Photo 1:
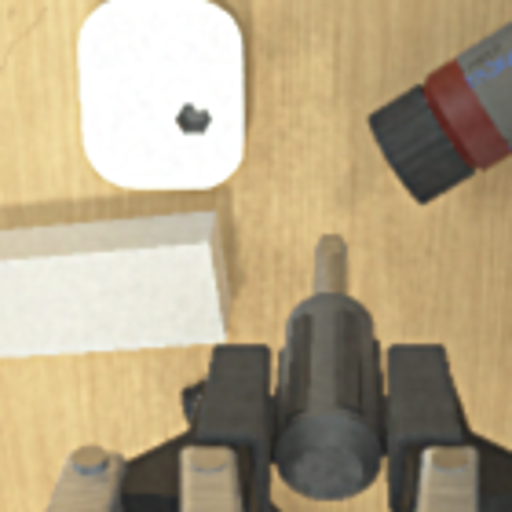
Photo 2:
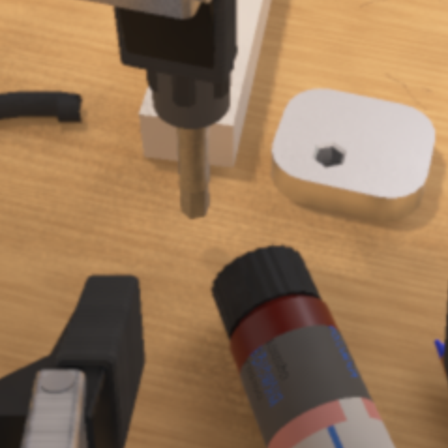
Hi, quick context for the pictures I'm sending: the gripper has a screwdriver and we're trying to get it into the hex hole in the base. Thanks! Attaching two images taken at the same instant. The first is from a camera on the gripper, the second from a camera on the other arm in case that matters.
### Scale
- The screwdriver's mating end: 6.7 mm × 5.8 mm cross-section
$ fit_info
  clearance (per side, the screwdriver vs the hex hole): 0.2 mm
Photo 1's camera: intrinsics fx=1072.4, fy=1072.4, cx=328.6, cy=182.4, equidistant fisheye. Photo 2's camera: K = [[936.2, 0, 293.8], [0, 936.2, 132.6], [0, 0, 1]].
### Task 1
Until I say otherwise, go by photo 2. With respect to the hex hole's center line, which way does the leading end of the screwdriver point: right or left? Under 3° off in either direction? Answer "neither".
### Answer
neither

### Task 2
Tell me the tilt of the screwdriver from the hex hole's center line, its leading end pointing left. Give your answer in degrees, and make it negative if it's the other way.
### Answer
1

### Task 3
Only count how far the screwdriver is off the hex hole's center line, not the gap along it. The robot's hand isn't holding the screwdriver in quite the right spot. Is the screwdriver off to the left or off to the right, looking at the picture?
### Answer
It's off to the left.

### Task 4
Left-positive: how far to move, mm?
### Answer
-31.3 mm

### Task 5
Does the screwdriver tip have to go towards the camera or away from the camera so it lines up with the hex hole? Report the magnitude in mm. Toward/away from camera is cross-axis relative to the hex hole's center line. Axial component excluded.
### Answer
20.6 mm away

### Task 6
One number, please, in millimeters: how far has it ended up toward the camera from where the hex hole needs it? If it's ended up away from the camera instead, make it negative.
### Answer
+20.6 mm

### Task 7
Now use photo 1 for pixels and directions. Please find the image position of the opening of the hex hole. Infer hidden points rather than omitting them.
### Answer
(193, 120)

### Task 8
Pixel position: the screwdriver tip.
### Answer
(331, 245)

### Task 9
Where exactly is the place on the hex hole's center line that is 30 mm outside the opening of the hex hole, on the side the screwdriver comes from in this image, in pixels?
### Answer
(173, 178)

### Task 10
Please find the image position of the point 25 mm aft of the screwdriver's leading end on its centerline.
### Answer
(330, 304)

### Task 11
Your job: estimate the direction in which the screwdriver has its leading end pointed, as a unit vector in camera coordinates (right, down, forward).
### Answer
[0.01, -0.37, 0.93]

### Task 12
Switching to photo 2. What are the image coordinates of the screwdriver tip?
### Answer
(195, 209)

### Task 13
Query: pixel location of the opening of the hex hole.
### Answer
(329, 154)

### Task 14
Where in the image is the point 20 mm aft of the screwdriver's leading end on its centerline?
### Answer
(193, 151)

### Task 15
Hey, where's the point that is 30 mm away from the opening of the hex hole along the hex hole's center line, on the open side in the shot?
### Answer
(338, 65)

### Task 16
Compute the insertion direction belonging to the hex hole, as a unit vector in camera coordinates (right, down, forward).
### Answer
[-0.04, 0.67, 0.74]

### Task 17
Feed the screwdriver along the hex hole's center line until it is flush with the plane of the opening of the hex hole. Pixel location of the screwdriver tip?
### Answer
(195, 218)

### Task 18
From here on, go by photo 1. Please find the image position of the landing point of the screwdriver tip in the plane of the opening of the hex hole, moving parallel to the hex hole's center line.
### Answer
(331, 238)
